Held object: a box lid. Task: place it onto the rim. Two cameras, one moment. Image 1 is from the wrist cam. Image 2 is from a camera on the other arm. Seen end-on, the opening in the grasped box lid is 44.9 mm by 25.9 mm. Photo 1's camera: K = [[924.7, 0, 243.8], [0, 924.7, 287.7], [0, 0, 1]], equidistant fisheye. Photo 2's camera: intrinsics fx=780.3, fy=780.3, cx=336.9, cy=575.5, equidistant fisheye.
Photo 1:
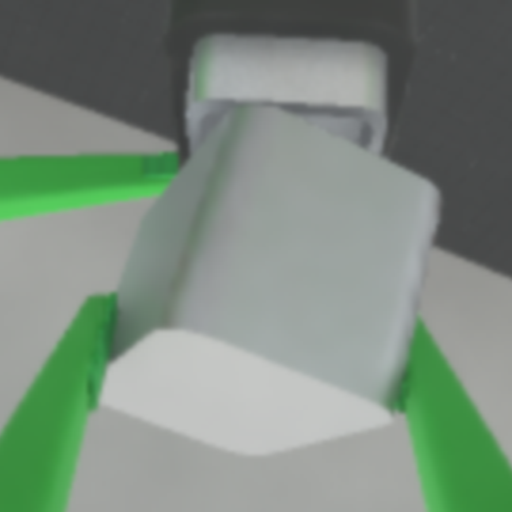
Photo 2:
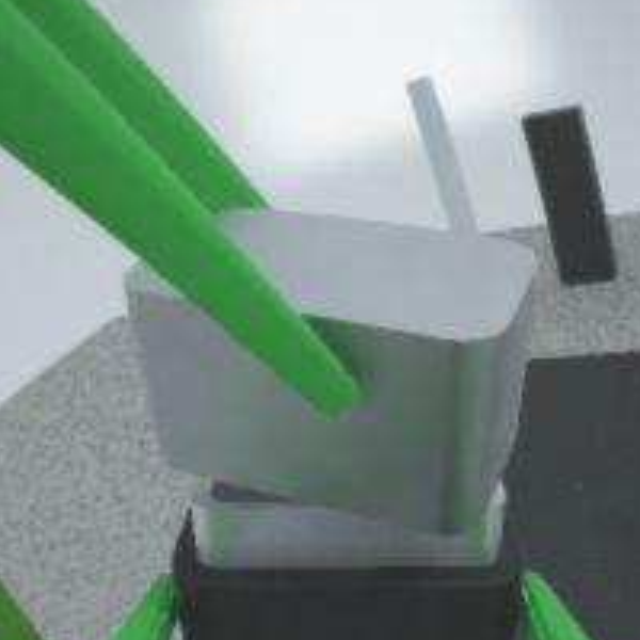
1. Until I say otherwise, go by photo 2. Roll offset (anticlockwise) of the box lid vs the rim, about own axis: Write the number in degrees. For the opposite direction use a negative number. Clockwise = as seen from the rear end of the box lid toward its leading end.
-22

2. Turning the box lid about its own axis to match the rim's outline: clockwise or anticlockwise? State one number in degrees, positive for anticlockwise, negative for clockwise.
22

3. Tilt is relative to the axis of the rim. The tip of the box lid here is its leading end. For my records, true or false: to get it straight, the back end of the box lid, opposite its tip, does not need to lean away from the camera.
False

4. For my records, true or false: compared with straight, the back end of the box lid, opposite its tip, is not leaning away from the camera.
True

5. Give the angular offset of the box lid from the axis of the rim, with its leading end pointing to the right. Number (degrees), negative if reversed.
1

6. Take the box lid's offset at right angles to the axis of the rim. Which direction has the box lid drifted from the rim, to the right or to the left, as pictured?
It has drifted to the left.

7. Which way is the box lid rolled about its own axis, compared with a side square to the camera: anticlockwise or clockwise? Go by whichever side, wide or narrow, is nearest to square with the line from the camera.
clockwise

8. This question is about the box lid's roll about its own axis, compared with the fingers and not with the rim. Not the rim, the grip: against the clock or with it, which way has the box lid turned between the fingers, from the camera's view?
with

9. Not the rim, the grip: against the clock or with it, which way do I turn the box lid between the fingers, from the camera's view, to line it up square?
against
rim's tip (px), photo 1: [281, 187]
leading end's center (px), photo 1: [275, 211]
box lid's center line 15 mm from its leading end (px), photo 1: [245, 311]
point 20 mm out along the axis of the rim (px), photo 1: [275, 323]
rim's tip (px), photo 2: [347, 465]
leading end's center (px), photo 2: [338, 439]
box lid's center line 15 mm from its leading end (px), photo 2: [334, 348]
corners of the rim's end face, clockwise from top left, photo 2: [212, 433], [482, 432], [510, 507], [185, 509]
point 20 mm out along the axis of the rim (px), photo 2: [347, 334]
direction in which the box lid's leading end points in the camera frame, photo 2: [0.03, 0.68, 0.73]
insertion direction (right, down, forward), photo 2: [0.01, 0.82, 0.57]
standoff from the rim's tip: 4.6 mm
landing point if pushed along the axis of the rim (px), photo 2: [338, 467]
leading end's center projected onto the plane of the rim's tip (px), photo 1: [277, 182]
